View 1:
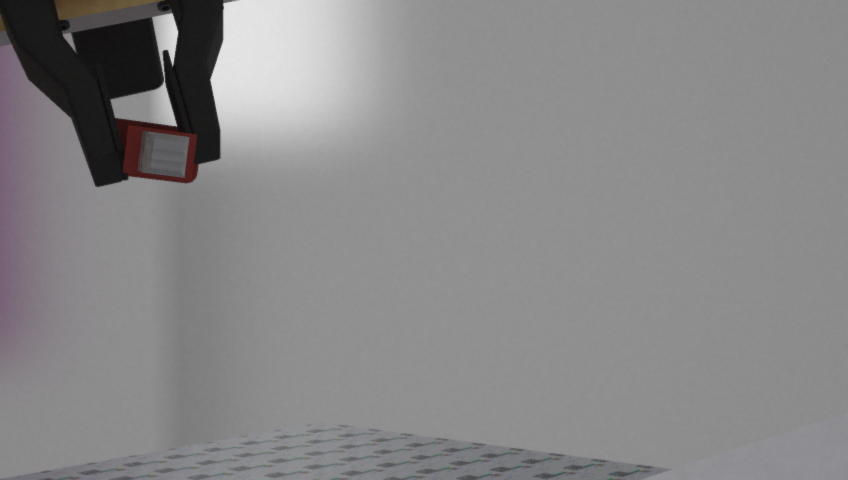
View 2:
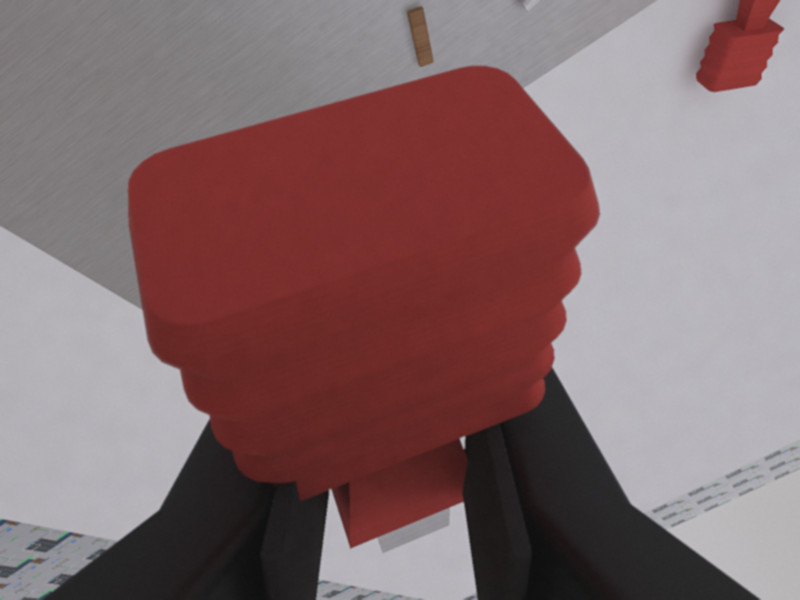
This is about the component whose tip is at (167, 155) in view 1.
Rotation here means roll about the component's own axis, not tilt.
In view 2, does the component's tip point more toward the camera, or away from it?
away
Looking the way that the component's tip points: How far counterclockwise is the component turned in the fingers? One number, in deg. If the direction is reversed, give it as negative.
20
